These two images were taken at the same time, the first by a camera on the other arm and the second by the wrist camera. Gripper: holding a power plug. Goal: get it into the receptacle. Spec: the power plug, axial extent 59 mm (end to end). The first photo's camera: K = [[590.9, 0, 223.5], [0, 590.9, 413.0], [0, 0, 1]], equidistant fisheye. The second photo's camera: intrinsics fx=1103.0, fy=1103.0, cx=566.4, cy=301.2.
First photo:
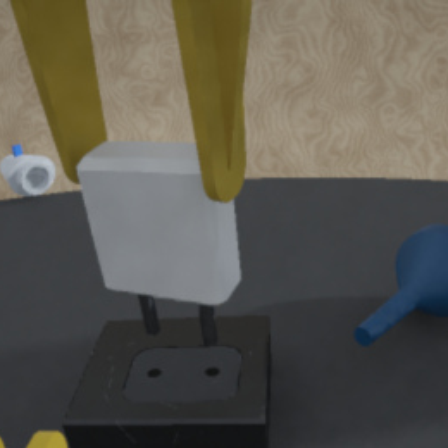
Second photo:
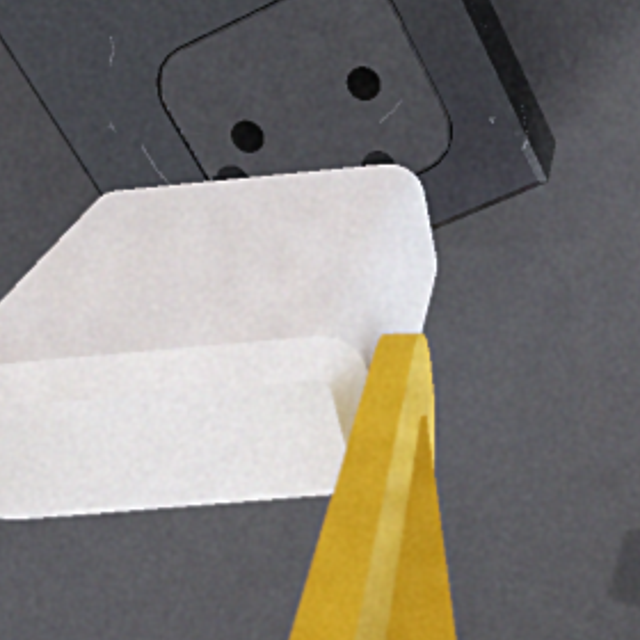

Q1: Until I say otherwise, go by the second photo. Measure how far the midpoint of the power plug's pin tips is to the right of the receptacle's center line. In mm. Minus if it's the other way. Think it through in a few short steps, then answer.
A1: Tip at x=306, y=172, receptacle at x=304, y=110
Gap along the axis ≈ 16.9 mm
Pushed straight in, it lands at x=337, y=136
Its miss has a component of 30.1 px to the right
Scale that way ≈ 7.0 px/mm
Offset = 30.1 / 7.0 = 4.3 mm
=> +4.3

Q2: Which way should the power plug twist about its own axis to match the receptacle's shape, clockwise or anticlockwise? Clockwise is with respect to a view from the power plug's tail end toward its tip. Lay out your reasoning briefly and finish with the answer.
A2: Across its tip, its midline runs from x=218, y=181 to x=395, y=163
Matched to the receptacle, that would run from x=229, y=206 to x=385, y=137
So it's rolled about 18° clockwise
=> anticlockwise

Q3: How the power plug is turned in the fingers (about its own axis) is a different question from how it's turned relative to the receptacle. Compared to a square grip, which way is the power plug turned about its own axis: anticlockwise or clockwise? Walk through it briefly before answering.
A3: Across its tip, its midline runs from x=218, y=181 to x=395, y=163
Square in the fingers, that would run from x=216, y=174 to x=396, y=171
So it's rolled about 5° anticlockwise
=> anticlockwise

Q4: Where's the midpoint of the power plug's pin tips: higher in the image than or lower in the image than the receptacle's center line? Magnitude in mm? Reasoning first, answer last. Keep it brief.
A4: Tip at x=306, y=172, receptacle at x=304, y=110
Gap along the axis ≈ 16.9 mm
Pushed straight in, it lands at x=337, y=136
Its miss has a component of 25.9 px toward the bottom of the picture
Scale that way ≈ 6.95 px/mm
Offset = 25.9 / 6.95 = 3.7 mm
=> lower, 3.7 mm

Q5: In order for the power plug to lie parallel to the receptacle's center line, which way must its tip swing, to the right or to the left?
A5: right

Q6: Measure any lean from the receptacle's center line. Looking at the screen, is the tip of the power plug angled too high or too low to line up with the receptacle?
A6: Too high
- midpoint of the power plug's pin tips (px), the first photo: x=181, y=337
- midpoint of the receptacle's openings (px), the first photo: x=183, y=372
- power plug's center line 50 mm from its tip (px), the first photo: x=154, y=182
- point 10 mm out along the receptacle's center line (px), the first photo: x=179, y=346
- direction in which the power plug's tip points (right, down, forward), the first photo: [0.09, 0.69, 0.72]
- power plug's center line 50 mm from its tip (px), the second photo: x=183, y=388
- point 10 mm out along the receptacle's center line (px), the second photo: x=285, y=129
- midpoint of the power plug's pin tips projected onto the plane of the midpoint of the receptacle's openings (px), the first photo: x=188, y=382

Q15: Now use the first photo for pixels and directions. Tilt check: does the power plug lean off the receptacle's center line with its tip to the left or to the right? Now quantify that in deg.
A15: right, 1°

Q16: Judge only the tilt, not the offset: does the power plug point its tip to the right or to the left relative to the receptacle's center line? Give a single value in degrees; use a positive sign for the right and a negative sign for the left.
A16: +1

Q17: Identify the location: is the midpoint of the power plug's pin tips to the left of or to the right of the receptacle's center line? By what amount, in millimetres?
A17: right, 1.2 mm

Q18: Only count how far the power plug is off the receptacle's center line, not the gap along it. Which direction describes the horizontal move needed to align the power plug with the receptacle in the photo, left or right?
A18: Left

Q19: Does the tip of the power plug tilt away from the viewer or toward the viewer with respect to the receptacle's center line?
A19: away

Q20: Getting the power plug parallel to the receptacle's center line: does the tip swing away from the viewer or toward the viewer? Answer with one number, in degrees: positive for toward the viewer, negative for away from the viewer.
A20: +5
